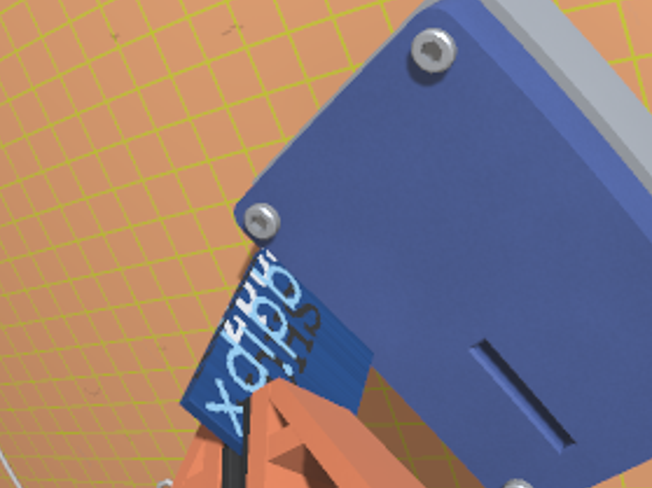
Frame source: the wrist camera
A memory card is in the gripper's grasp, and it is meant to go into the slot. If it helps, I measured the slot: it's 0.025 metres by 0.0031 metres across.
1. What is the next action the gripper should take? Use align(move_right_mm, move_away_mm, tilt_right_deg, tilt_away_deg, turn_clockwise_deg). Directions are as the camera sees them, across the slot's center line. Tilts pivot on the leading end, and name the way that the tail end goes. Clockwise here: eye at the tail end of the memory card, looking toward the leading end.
align(36.3, 9.9, -13, 0, -7)

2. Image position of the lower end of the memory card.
x=316, y=303

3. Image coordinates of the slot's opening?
x=524, y=398

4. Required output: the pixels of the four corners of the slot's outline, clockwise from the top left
x=471, y=350, x=484, y=341, x=574, y=445, x=561, y=451

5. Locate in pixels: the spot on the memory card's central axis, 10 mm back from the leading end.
x=299, y=347

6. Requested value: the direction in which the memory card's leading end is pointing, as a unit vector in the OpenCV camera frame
[0.27, -0.66, 0.70]

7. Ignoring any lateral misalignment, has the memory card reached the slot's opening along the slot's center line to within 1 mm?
No

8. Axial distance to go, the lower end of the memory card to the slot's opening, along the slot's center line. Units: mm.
19.8 mm

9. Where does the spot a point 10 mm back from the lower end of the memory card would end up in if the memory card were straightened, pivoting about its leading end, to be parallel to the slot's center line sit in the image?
x=285, y=339

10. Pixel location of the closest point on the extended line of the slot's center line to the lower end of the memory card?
x=492, y=471

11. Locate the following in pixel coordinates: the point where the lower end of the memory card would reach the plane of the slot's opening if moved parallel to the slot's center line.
x=367, y=245
